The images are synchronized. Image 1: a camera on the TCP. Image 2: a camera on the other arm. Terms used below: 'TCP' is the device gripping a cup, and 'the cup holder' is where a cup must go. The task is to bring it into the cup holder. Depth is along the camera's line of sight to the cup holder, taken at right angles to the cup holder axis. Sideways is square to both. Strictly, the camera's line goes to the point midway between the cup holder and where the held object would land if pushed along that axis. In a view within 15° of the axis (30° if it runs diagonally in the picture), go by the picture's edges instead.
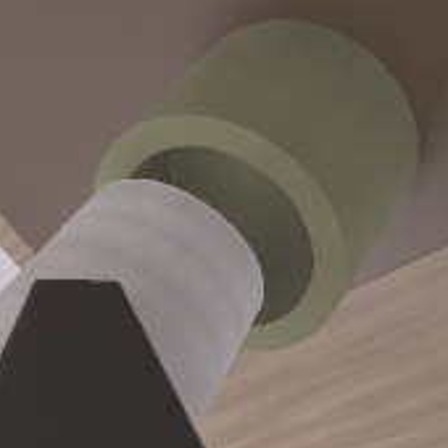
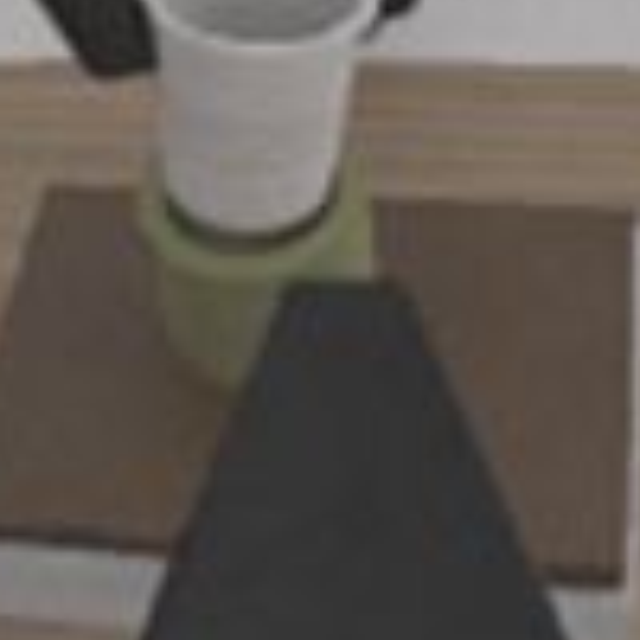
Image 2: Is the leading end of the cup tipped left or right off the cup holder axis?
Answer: left
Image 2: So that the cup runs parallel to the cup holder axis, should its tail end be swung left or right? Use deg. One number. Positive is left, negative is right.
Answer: 10
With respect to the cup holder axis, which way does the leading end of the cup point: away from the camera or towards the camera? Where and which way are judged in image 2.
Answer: towards
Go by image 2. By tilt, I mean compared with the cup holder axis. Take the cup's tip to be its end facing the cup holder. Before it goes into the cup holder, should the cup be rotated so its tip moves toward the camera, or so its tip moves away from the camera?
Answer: It should be rotated so its tip moves away from the camera.
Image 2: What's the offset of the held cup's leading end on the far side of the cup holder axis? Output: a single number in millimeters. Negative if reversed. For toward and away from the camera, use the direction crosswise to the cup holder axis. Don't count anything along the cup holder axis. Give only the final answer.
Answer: -2.4
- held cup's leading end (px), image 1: (172, 257)
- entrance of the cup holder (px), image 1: (212, 241)
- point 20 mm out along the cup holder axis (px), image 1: (133, 339)
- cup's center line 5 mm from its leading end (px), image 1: (151, 286)
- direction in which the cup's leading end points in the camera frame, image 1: [0.53, -0.70, 0.47]
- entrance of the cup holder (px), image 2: (250, 189)
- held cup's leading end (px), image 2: (247, 171)
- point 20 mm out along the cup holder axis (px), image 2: (232, 91)
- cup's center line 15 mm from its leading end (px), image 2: (251, 90)
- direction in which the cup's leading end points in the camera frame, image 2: [-0.08, 0.69, 0.72]
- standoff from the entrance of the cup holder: 6.4 mm
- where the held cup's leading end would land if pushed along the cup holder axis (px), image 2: (252, 201)
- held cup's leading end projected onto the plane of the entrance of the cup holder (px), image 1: (196, 229)
